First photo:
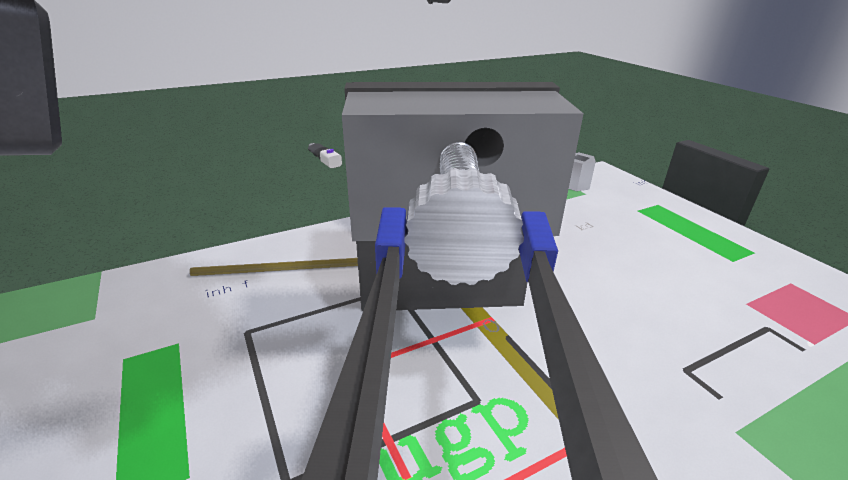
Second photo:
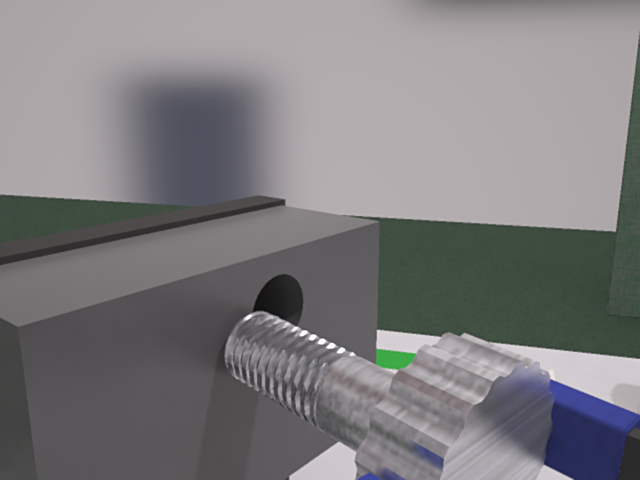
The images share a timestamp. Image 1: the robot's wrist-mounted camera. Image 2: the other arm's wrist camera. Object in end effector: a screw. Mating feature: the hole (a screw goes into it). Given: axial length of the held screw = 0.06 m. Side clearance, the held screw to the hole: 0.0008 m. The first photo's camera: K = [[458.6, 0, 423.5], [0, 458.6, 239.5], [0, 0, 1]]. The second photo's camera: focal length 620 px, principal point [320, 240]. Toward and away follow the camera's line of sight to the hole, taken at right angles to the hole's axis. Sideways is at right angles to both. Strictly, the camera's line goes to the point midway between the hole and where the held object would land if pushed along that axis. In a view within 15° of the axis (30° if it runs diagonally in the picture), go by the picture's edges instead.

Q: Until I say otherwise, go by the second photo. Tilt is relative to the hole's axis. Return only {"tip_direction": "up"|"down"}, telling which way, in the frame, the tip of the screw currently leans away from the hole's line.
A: {"tip_direction": "up"}
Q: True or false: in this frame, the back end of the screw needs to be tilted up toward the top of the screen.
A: True
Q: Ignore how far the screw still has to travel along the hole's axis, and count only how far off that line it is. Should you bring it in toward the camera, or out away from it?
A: Out away from it
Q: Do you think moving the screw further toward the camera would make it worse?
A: Yes
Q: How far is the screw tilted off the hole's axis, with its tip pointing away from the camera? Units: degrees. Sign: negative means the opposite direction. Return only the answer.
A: 3
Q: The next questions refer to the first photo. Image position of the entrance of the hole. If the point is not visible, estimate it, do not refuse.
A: [483, 147]
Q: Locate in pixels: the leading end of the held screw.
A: [458, 158]
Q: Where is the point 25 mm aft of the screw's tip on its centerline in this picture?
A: [460, 186]
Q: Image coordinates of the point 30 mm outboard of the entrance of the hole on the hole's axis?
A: [497, 176]
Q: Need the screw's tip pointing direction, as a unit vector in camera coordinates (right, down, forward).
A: [0.03, -0.58, 0.82]
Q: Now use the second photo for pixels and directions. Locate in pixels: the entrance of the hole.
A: [278, 310]
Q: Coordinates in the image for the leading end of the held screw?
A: [251, 344]
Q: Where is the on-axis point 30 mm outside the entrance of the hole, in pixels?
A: [385, 344]
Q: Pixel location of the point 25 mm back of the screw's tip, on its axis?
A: [332, 388]
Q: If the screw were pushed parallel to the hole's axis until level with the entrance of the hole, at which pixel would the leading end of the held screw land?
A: [244, 341]
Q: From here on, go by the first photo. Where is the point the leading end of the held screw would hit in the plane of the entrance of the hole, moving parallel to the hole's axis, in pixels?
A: [457, 156]
